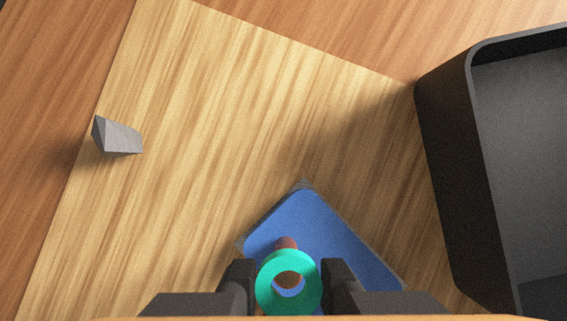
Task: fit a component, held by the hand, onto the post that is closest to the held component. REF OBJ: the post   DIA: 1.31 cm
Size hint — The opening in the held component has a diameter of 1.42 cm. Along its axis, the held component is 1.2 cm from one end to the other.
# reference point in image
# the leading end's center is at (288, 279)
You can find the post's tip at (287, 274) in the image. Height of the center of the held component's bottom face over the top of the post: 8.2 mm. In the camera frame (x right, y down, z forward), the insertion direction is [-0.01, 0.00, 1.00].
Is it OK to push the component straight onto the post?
Yes. It's lined up and straight, so guide it straight on.
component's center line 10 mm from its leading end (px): (288, 287)
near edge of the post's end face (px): (286, 261)
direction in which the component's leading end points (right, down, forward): [-0.01, 0.00, 1.00]
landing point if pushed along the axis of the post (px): (287, 273)
